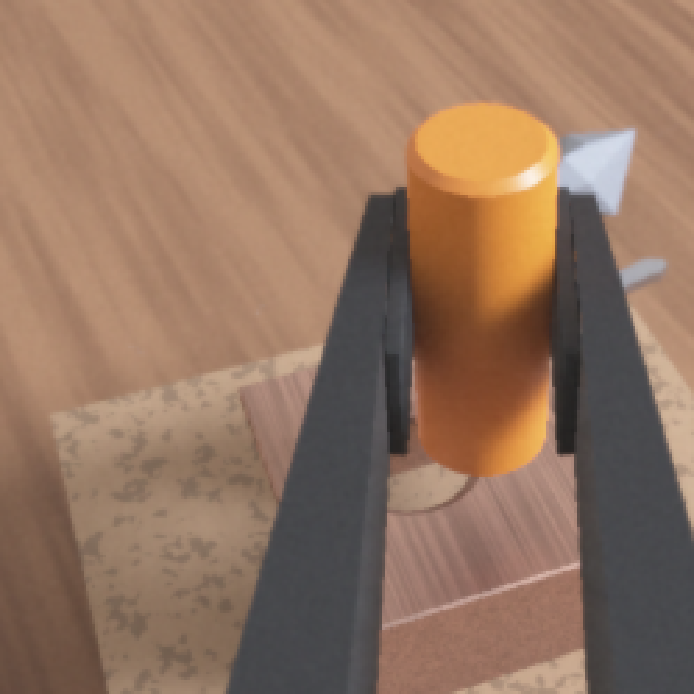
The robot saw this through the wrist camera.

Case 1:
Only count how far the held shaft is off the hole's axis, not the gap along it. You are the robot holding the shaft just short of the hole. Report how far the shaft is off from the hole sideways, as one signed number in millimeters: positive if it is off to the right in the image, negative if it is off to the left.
+9 mm

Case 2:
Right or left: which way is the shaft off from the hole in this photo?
It's off to the right.

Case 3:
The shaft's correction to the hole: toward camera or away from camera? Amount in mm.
Away from camera, 7 mm.
